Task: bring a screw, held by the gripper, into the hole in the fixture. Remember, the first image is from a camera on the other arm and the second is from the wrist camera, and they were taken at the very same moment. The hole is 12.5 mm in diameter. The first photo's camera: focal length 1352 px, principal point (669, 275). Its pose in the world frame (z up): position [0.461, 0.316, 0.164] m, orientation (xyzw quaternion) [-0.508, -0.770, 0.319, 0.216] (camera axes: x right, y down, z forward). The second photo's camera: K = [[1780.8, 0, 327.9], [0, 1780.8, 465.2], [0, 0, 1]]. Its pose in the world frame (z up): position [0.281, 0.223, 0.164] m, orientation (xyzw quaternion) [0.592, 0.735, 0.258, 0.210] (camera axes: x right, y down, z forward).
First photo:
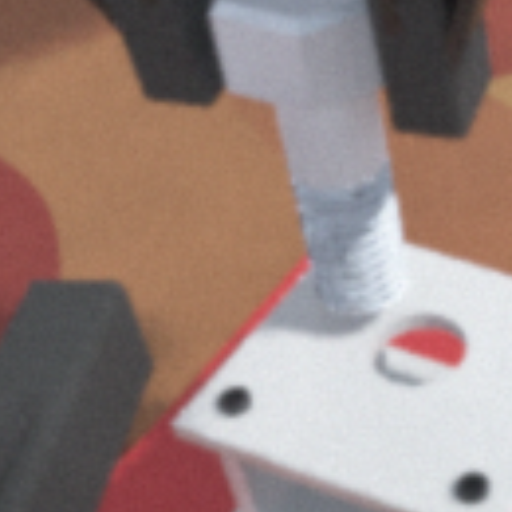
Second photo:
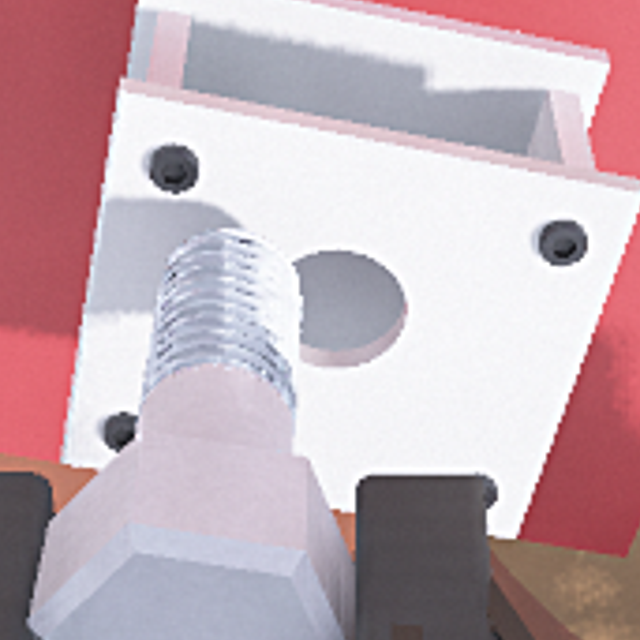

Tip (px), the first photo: (362, 285)
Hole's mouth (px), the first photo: (418, 348)
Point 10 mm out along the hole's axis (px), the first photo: (409, 293)
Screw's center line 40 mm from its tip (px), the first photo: (310, 18)
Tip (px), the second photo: (230, 287)
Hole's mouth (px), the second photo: (336, 310)
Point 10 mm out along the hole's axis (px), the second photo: (336, 378)
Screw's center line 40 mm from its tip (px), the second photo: (198, 603)
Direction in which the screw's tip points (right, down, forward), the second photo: [0.01, -0.60, 0.80]
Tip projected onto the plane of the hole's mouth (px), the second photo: (233, 258)
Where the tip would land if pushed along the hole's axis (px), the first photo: (367, 309)
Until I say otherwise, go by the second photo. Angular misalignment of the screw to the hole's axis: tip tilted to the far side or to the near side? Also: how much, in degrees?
Far side, 2°
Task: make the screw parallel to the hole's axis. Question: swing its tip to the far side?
No
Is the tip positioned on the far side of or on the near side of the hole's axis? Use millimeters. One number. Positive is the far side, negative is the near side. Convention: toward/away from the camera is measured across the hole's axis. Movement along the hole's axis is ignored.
-4.9
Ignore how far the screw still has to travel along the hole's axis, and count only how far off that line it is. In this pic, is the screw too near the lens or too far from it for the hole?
Too near
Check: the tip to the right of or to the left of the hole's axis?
Left
